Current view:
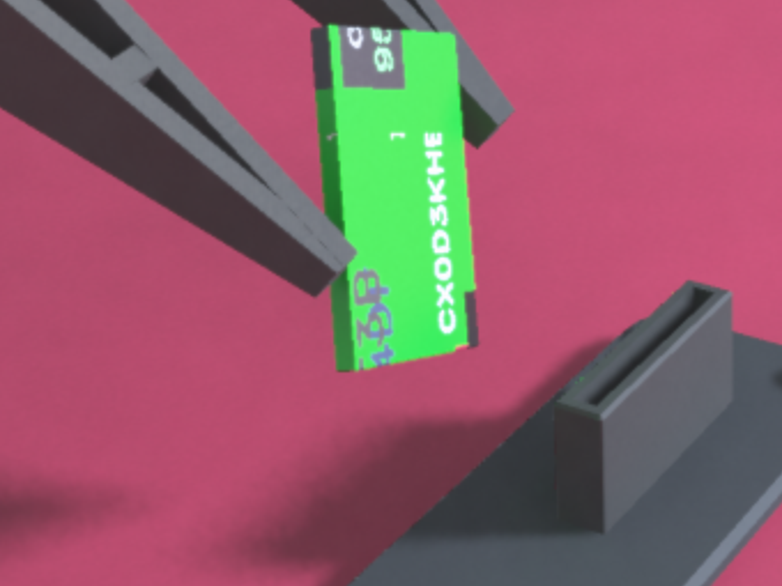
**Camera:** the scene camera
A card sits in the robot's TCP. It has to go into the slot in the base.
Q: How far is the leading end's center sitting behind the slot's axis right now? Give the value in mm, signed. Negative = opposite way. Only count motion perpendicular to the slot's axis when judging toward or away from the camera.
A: -9
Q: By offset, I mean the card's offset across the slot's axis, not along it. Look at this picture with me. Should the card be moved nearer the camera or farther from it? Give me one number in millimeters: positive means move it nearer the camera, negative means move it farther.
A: -9 mm
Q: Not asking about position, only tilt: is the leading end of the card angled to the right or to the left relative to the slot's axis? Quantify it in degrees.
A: 3° right
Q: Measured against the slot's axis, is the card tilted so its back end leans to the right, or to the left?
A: Left
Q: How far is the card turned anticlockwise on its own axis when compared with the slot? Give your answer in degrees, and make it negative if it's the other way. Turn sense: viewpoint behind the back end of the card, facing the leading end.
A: 7
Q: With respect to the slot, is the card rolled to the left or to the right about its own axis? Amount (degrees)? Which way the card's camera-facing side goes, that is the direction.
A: 7° right
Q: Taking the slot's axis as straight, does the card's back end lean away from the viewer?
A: Yes
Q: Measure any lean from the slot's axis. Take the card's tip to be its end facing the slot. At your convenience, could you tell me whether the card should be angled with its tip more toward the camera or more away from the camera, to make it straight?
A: Away
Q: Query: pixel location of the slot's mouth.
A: (646, 343)
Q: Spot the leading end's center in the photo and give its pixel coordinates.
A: (411, 359)
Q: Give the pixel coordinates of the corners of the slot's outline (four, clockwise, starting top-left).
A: (572, 399), (692, 286), (715, 292), (596, 406)
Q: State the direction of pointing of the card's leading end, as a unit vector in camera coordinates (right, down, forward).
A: [0.09, 0.99, -0.06]
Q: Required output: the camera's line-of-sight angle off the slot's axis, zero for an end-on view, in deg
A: 58
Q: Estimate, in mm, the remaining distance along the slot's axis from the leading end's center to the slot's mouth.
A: 5 mm
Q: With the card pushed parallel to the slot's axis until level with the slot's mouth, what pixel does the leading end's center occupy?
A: (414, 404)
